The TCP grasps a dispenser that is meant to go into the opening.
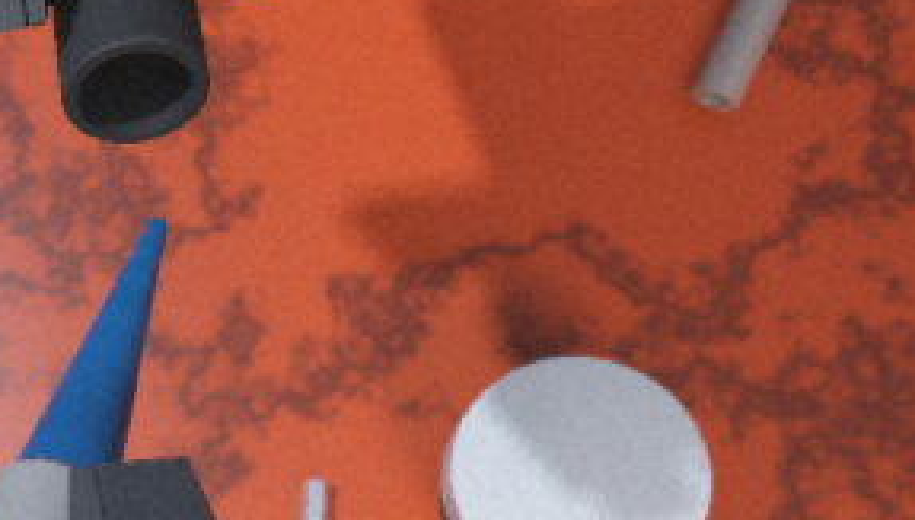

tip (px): [158, 224]
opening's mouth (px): [135, 95]
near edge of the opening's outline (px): [129, 52]
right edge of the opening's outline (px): [194, 85]
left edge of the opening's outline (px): [77, 104]
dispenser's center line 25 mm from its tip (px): [64, 483]
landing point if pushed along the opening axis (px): [144, 118]

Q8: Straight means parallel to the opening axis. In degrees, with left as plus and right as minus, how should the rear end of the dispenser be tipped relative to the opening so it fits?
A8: -20°

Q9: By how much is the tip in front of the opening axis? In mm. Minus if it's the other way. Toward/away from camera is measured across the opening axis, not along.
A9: -2.8

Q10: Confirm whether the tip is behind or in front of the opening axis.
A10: behind

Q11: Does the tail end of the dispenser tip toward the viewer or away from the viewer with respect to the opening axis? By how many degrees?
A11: toward, 6°

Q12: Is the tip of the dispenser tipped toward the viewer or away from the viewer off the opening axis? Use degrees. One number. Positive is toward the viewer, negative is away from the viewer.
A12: -6
